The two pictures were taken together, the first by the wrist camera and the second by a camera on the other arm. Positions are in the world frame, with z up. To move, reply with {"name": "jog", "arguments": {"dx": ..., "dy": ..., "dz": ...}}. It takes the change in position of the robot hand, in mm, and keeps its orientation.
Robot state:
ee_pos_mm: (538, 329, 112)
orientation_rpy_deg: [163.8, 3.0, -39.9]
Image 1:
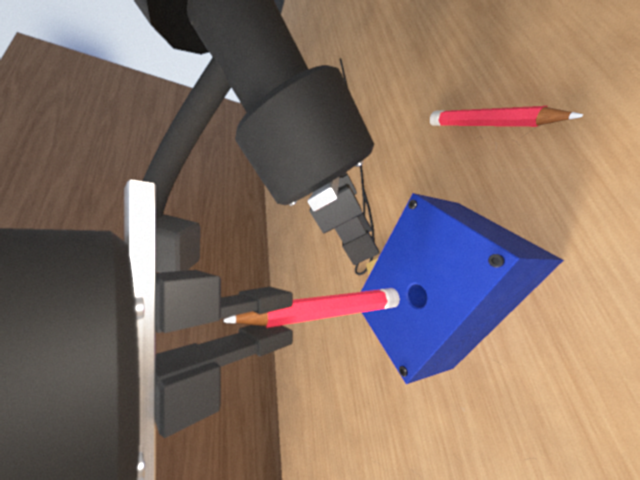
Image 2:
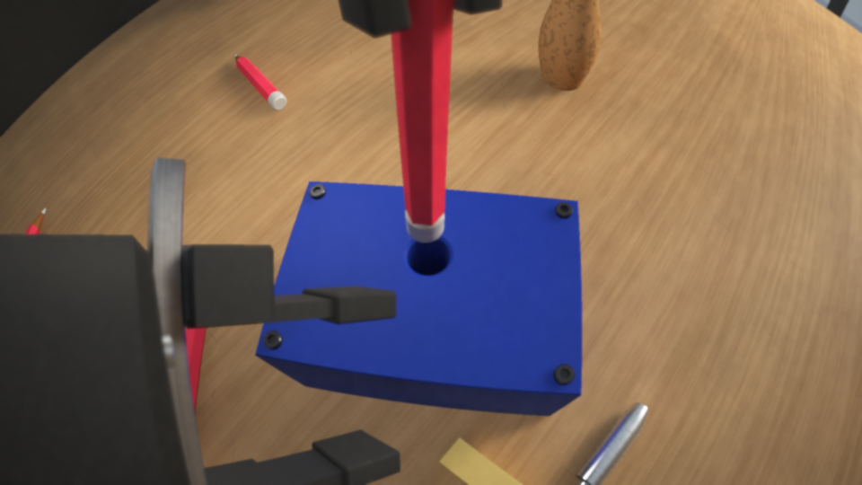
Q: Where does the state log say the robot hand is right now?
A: (538, 329, 112)
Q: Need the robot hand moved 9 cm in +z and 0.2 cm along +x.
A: {"name": "jog", "arguments": {"dx": 2, "dy": 0, "dz": 90}}
